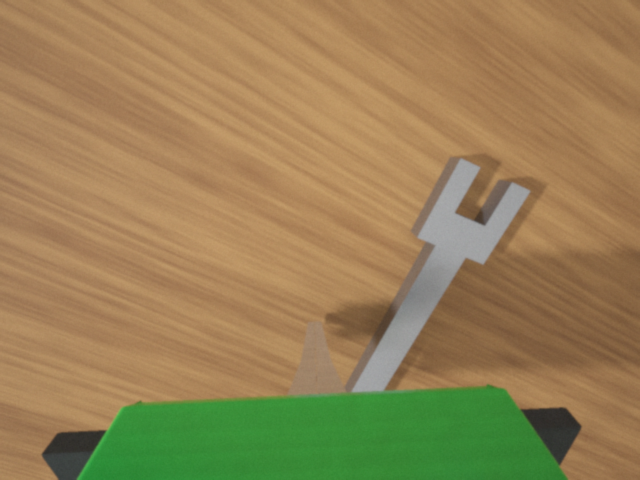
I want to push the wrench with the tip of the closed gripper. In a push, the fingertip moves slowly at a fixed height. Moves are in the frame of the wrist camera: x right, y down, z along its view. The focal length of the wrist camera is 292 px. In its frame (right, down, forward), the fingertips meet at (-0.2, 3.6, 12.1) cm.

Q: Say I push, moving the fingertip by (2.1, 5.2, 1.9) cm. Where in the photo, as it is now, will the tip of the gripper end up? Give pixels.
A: (359, 422)

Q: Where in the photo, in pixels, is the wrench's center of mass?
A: (396, 331)

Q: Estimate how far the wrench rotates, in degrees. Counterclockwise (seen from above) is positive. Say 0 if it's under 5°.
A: 10

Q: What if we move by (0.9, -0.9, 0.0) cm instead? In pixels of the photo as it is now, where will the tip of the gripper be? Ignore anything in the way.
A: (335, 303)

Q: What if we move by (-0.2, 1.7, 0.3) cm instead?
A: (311, 364)
